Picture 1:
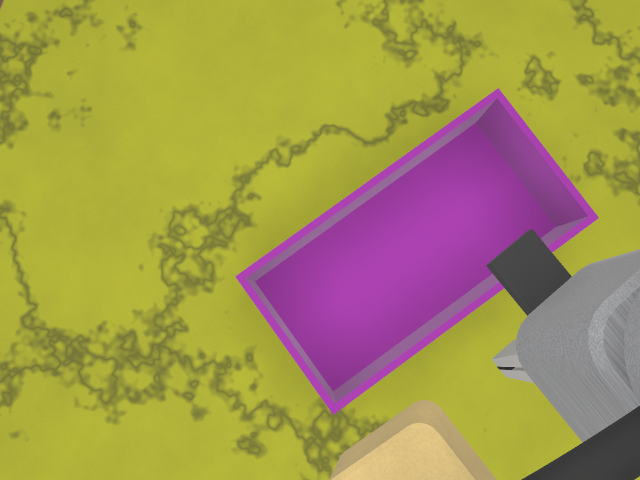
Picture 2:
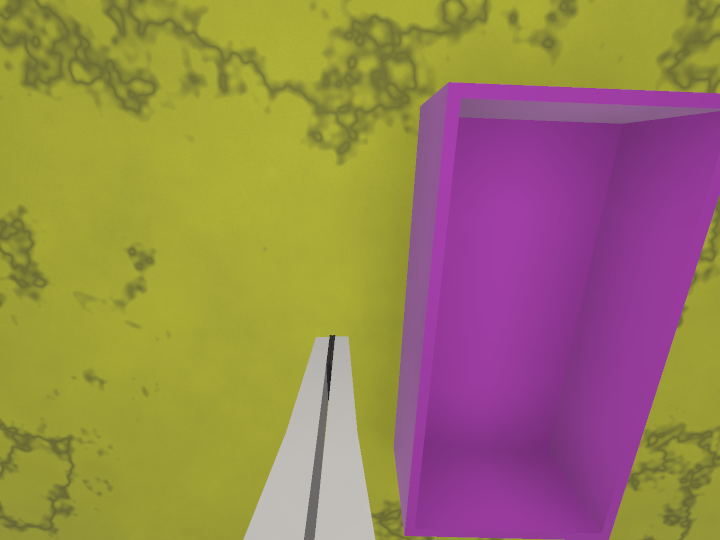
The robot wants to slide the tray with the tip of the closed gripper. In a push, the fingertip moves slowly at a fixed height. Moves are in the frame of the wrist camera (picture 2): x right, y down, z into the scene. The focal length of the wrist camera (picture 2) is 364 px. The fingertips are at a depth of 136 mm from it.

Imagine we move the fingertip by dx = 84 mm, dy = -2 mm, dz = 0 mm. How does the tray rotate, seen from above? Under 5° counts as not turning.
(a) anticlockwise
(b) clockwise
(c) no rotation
c
